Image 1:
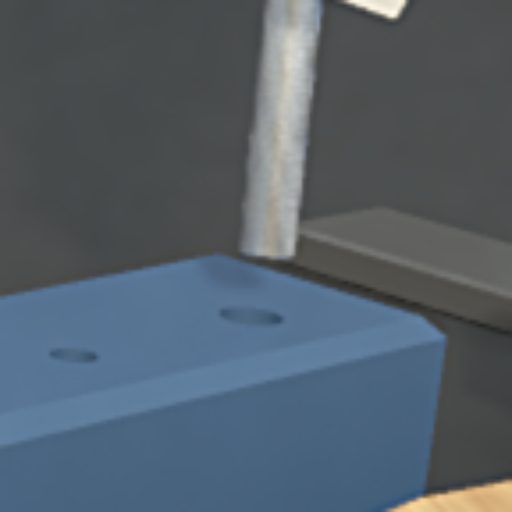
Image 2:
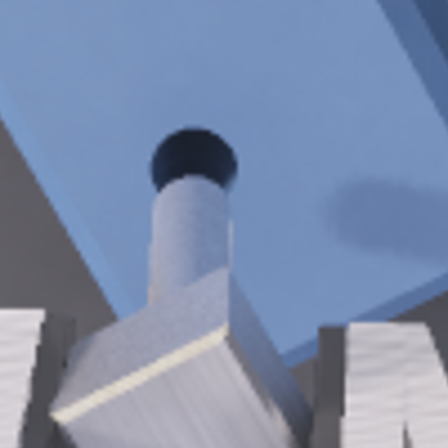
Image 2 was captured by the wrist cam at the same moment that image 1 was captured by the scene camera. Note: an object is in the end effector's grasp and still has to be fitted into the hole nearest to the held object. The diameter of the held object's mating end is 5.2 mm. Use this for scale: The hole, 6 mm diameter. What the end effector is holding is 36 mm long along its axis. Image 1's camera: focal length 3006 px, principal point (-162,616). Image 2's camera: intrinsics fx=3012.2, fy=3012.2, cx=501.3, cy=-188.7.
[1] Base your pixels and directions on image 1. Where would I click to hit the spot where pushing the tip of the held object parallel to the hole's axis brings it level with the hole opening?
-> (258,315)
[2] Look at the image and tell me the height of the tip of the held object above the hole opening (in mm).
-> 6
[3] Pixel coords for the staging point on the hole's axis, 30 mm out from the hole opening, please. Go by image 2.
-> (157,343)
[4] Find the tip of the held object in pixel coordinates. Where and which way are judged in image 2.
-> (192,212)
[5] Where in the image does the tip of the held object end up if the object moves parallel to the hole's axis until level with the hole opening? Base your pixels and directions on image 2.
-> (198,181)
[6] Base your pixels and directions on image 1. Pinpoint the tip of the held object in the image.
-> (265,254)
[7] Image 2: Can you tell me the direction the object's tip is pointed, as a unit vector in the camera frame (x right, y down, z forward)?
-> [-0.09, -0.24, 0.97]
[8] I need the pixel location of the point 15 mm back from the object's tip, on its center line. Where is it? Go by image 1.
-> (283,92)
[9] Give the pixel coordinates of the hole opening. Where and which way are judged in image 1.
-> (250,316)
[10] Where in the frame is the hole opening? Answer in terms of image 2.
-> (194,169)
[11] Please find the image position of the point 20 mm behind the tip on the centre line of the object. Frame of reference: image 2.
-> (189,335)
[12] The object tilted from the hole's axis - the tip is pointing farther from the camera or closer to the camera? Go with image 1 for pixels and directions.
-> closer
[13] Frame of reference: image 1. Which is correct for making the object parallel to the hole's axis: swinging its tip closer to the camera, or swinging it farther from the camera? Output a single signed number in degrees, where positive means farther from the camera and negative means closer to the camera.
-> 4
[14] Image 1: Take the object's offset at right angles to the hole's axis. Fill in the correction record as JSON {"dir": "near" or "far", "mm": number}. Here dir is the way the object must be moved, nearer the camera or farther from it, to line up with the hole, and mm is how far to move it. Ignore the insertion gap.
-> {"dir": "near", "mm": 1}
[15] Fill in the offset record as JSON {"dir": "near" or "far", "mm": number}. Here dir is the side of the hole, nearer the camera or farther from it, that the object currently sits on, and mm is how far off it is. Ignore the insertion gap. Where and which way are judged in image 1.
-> {"dir": "far", "mm": 1}
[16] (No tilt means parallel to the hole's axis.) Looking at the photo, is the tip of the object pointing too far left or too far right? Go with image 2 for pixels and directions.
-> It's pointing too far left.
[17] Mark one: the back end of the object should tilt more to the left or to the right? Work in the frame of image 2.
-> left
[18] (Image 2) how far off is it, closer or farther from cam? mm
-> farther, 1 mm
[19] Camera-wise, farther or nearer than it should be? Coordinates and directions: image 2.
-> Farther
